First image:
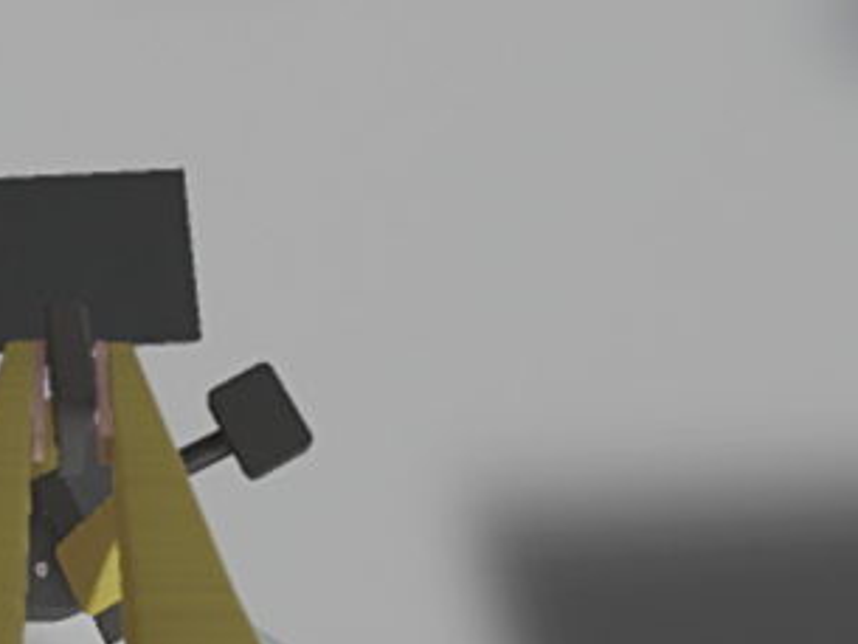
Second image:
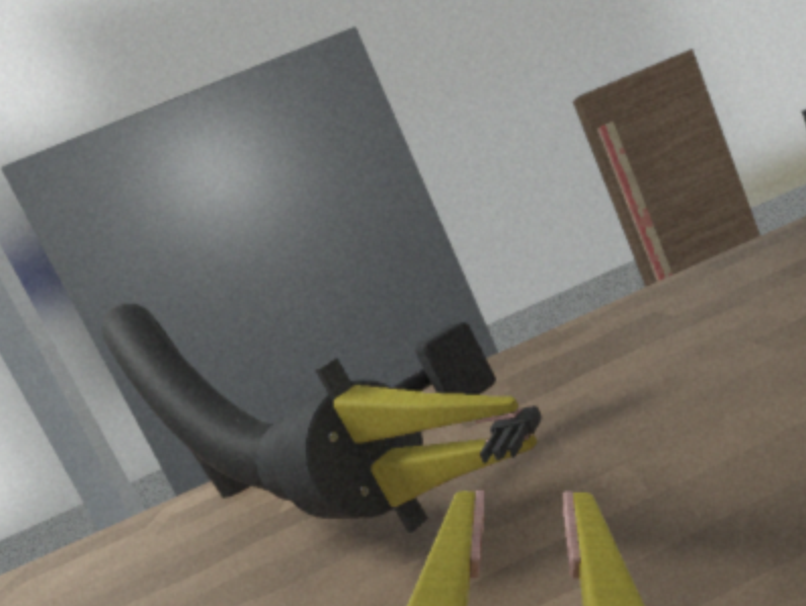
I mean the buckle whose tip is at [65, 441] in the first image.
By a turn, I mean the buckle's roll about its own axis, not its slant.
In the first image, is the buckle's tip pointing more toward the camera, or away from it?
Away
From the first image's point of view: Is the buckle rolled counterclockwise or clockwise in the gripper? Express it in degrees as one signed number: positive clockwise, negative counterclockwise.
-7
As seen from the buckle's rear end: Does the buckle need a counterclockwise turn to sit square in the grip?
No
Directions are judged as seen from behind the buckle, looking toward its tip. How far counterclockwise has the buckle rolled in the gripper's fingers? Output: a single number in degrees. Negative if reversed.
7
